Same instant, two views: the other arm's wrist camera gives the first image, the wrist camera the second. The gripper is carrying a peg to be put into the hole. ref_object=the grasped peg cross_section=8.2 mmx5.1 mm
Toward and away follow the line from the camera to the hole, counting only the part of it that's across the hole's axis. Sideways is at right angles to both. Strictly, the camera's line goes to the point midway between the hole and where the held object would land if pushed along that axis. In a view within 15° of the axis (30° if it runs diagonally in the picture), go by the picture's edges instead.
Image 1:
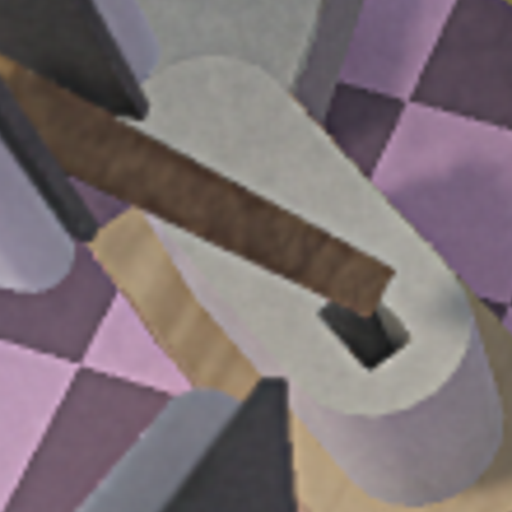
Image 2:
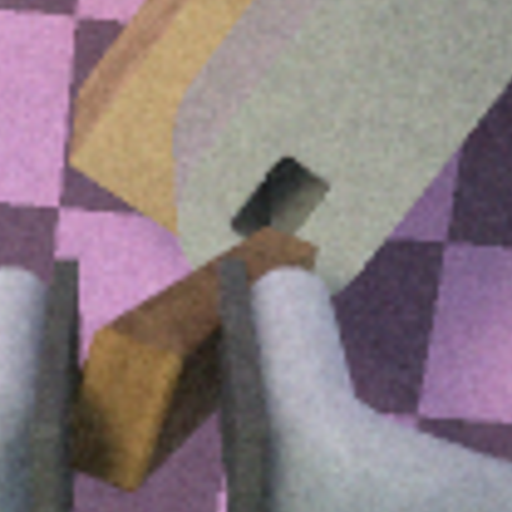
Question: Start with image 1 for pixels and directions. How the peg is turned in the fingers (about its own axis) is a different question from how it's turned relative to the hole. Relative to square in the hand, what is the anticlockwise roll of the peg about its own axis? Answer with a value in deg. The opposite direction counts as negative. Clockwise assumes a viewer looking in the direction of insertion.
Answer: -18.9

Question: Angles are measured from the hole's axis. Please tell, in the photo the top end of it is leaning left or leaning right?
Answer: left

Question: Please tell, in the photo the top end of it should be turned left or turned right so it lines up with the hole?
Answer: right

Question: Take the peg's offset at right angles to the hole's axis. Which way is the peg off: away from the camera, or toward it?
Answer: toward

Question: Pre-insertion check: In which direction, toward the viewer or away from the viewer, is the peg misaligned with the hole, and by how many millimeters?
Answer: Toward the viewer, 2.0 mm

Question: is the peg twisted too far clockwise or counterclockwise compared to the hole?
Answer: counterclockwise

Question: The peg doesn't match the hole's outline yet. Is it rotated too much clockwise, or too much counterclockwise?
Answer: It's rotated too much counterclockwise.

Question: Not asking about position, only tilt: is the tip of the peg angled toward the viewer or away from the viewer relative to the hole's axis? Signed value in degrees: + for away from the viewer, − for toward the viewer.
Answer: 2.1

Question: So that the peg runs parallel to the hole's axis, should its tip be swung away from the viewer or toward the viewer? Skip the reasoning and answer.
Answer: toward

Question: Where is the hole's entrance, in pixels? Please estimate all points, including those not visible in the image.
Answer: (365, 323)

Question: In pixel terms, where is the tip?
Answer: (350, 277)

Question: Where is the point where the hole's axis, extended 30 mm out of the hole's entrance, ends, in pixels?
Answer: (301, 179)

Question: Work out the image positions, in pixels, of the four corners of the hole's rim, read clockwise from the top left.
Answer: (316, 311), (361, 277), (415, 336), (369, 371)

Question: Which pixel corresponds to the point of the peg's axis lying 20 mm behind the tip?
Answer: (234, 218)

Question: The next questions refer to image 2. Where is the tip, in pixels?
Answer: (276, 281)

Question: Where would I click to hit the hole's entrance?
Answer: (280, 207)

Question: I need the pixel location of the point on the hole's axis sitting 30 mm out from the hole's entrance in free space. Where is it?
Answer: (308, 339)

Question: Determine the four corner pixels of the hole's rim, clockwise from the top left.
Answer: (284, 154), (333, 187), (275, 260), (227, 227)

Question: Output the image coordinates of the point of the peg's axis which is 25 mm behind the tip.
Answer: (219, 327)

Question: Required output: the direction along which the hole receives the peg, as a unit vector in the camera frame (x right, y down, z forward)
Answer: [0.00, -0.27, 0.96]

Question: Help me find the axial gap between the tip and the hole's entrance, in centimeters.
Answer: 1.40

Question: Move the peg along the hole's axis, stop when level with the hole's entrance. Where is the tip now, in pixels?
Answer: (265, 224)

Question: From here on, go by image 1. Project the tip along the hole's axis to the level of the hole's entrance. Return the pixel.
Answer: (377, 338)

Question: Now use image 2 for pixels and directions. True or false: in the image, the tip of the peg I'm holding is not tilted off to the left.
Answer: True

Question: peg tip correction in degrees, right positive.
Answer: -10.3

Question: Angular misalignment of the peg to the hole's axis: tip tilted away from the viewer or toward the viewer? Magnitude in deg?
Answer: 16.4 degrees away
